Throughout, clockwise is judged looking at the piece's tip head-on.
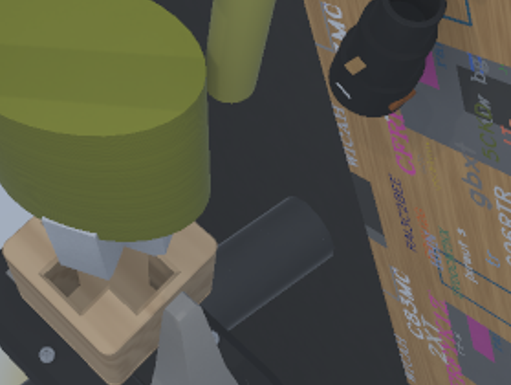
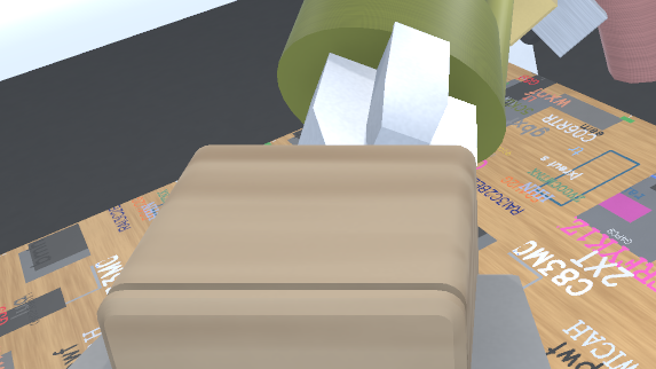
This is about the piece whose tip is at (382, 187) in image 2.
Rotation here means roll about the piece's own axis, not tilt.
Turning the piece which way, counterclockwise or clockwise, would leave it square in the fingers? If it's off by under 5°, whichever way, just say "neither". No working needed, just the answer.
clockwise
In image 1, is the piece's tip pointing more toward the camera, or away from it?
away
